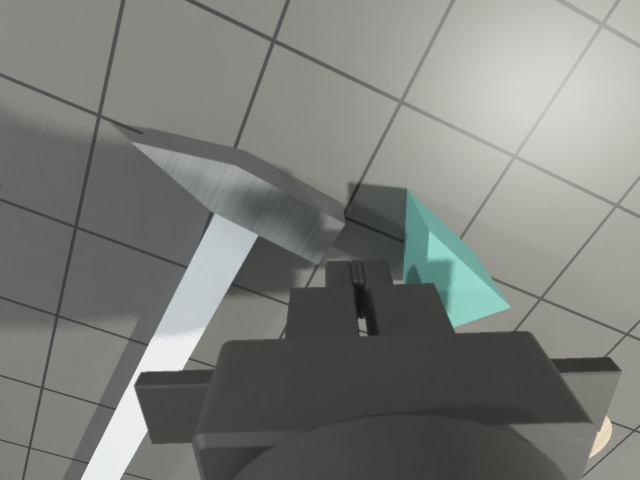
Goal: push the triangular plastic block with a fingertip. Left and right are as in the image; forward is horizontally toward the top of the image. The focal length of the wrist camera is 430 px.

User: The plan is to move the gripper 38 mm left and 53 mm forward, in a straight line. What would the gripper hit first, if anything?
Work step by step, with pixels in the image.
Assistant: Path of the gripper's tip: [356, 278] to [248, 143]
Height above the table: 29 mm to 29 mm
Nothing is in the way.
Answer: Nothing

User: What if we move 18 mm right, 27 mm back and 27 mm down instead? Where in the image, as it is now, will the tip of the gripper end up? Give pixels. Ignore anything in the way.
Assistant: [387, 295]
